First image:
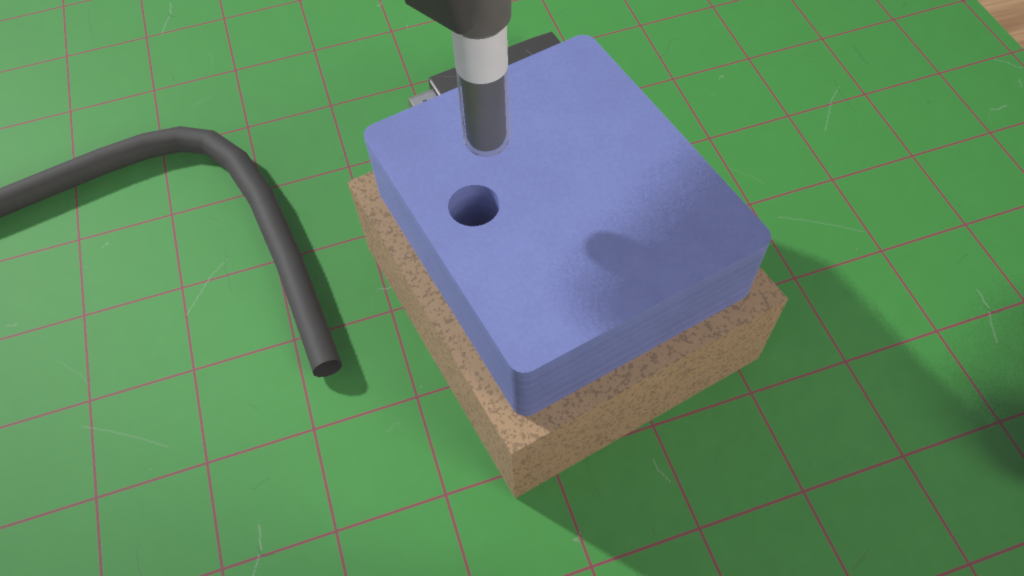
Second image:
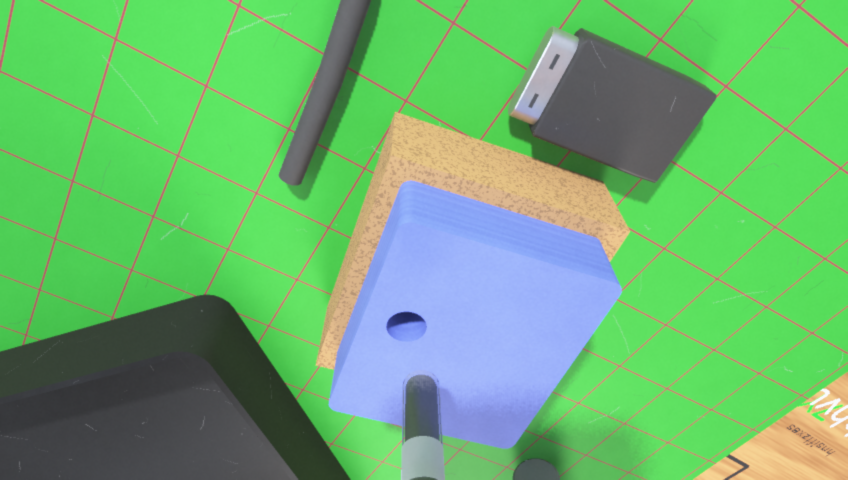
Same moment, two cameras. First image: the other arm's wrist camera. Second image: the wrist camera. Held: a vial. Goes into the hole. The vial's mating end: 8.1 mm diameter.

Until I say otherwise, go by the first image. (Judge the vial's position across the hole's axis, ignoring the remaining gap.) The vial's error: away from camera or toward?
Away from the camera.
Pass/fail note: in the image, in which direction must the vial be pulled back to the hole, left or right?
Left
